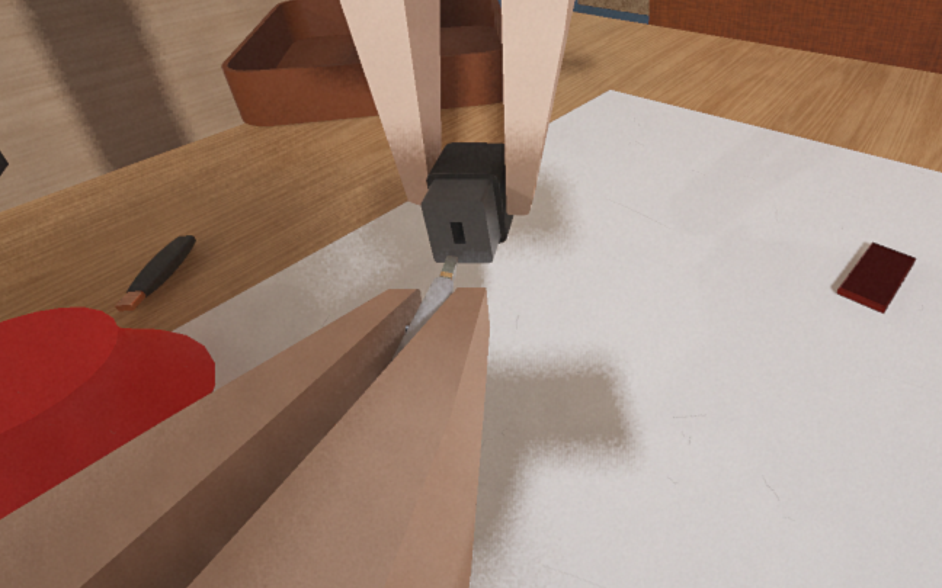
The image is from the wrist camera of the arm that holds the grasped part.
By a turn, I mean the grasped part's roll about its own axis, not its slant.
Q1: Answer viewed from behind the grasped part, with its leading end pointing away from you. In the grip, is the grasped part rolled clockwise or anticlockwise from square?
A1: Clockwise
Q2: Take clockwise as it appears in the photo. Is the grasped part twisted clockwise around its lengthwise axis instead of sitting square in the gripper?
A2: Yes
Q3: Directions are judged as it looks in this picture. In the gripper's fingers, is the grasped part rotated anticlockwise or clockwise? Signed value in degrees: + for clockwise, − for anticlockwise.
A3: 16
